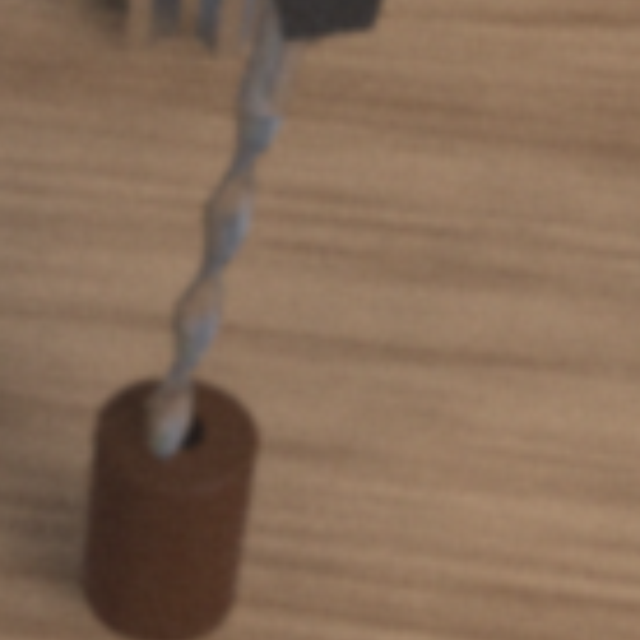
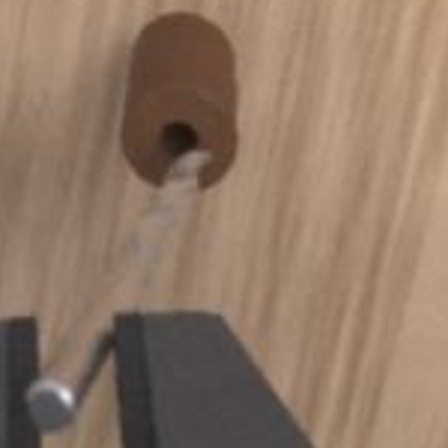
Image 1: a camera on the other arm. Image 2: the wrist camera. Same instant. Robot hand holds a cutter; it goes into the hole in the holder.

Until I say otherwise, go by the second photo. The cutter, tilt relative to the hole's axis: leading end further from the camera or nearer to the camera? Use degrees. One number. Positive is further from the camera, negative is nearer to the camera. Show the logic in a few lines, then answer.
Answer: Leading end at (196, 158)
30 mm back along its center line: (121, 286)
If it were straight, that would be at (189, 366)
The difference has a component of 64.1 px nearer to the camera
At about 12.07 px/mm, that's 64.1 / 12.07 = 5.3 mm
Its back end leans asin(5.3 / 30) = 10° that way, so its leading end points further from the camera
=> 10

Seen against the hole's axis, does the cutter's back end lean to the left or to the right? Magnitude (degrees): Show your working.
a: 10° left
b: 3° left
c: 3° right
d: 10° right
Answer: Leading end at (196, 158)
30 mm back along its center line: (121, 286)
If it were straight, that would be at (189, 366)
The difference has a component of 71.8 px to the left
At about 13.2 px/mm, that's 71.8 / 13.2 = 5.4 mm
Its back end leans asin(5.4 / 30) = 10° that way, so its leading end points to the right
=> a

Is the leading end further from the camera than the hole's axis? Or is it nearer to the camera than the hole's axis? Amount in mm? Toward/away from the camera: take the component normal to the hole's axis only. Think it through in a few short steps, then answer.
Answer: The second photo: leading end at (196, 158), hole at (178, 140)
The first photo: leading end at (157, 444), hole at (177, 430)
Let g be the gap along the axis, d the offset away from the second photo's camera, and s the offset to the right in the second photo
s ≈ 1.8 mm
In the second photo it looks 1.5 mm out along the axis: 0.48 g + 0.88 d - 0.01 s = 1.5
In the first photo it looks -1.1 mm out along the axis: 0.7 g - 0.1 d - 0.71 s = -1.1
Solving: g = 0.5 mm, d = 1.5 mm
=> further, 1.5 mm

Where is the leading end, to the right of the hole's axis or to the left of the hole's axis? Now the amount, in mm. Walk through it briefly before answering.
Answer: Leading end at (196, 158), hole at (178, 140)
Gap along the axis ≈ 0.4 mm
Pushed straight in, it lands at (196, 156)
Its miss has a component of 18.4 px to the right
Scale that way ≈ 10.24 px/mm
Offset = 18.4 / 10.24 = 1.8 mm
=> right, 1.8 mm

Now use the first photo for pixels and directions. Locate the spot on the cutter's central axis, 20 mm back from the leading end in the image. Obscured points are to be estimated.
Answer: (232, 200)

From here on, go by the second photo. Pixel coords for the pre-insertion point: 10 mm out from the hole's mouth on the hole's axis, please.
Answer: (175, 197)

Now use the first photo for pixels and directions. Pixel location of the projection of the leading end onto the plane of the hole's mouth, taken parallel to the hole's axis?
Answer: (157, 448)

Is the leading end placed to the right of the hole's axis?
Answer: no

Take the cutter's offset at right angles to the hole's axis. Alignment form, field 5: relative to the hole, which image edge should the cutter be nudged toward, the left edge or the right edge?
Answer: Right edge
